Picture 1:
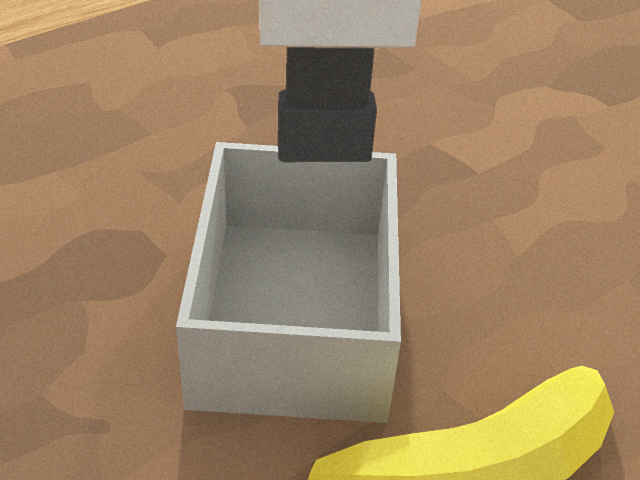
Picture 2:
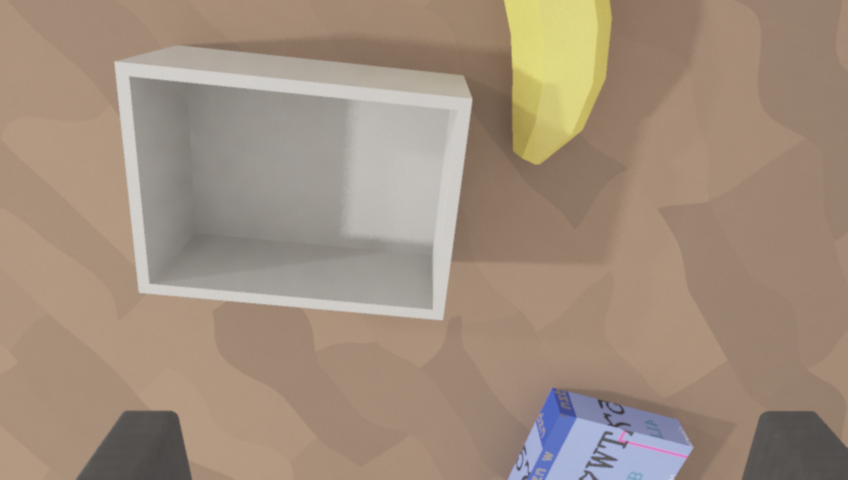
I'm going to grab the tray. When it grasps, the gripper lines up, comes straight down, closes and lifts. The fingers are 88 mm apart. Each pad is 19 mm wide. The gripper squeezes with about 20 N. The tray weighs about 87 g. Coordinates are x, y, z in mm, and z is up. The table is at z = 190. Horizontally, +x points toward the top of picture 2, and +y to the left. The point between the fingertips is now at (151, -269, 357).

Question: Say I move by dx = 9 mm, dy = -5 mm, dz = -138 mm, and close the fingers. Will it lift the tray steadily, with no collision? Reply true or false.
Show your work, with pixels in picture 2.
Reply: Open fingertips: (339, 164) and (578, 164)
Their height above the table: 29 mm
Way in: clear.
The fingers overlap it by 21 mm from their tips.
Width at the pads: 5 mm
Once gripped, the pads press on it head-on.
Weight: about 87 g
Center of mass: (310, 175), 55 mm horizontally from the middle of where it's gripped
The pads can hold that.
Answer: true
